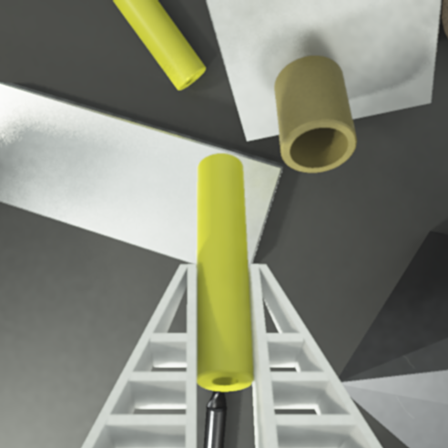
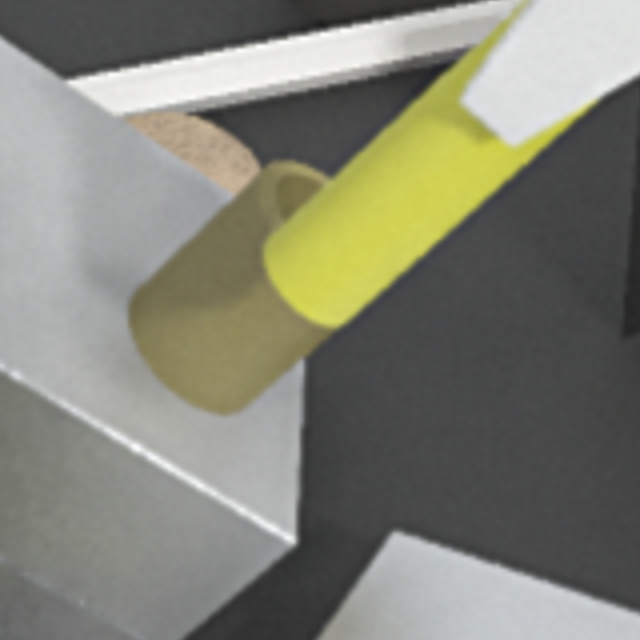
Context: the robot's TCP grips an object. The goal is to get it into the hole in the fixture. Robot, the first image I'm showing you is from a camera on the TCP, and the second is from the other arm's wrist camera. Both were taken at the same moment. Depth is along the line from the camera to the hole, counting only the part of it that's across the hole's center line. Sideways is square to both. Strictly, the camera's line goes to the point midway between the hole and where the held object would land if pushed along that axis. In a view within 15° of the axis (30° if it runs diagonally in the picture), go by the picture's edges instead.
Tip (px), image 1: (220, 169)
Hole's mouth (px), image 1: (318, 148)
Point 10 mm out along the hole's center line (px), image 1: (323, 180)
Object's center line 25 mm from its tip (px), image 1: (222, 259)
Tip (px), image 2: (308, 279)
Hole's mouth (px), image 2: (325, 225)
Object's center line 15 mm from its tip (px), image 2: (411, 185)
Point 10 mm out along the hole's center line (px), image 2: (387, 169)
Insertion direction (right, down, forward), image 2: [-0.68, 0.61, 0.41]
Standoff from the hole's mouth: 7.7 mm
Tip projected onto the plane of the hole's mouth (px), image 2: (256, 326)
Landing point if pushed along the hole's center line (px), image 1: (219, 144)
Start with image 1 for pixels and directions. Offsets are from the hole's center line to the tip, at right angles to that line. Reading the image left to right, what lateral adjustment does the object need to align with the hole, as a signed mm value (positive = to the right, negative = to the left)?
+23.4 mm
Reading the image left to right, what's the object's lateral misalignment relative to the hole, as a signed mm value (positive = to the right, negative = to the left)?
-23.4 mm
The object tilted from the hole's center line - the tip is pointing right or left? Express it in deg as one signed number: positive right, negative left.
0
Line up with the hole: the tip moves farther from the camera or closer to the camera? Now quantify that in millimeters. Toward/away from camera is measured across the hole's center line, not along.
5.7 mm farther
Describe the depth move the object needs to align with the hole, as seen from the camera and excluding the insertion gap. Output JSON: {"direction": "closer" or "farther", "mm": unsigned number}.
{"direction": "farther", "mm": 5.7}
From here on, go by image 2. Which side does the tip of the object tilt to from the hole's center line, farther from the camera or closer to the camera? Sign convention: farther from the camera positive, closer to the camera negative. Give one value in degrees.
0
